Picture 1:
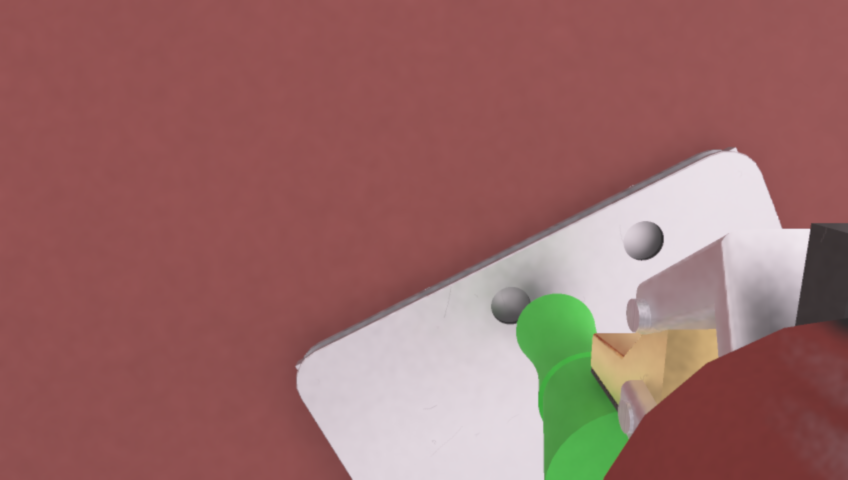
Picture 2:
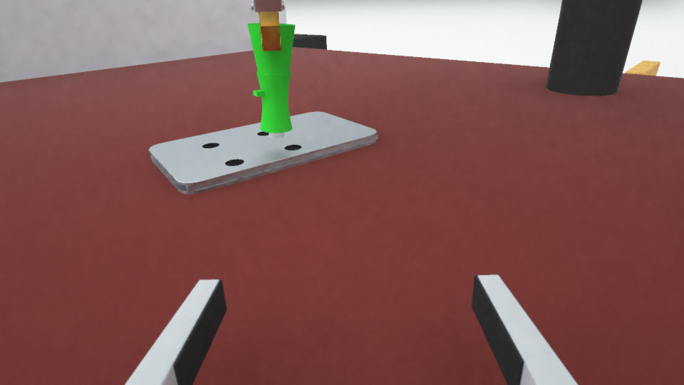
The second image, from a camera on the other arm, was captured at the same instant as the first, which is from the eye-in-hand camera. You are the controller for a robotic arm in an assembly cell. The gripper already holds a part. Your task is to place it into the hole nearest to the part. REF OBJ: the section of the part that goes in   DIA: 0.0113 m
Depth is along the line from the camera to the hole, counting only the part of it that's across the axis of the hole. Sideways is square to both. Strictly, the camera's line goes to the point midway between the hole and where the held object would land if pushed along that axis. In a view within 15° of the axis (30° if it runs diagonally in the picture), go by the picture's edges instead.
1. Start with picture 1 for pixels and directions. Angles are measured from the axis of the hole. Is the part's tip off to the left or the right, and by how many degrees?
The right, 3°
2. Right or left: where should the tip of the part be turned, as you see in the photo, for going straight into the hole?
left
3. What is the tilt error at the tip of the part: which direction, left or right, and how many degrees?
Right, 3°
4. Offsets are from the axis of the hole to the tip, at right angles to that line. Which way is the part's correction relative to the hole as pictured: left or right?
Left
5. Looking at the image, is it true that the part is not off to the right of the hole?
No
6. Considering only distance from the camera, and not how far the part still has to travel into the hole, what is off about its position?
It is too far from the camera
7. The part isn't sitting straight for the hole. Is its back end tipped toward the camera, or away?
Toward
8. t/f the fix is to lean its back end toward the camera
false
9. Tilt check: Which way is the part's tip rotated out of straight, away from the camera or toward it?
The tip is rotated 2° away from the camera.
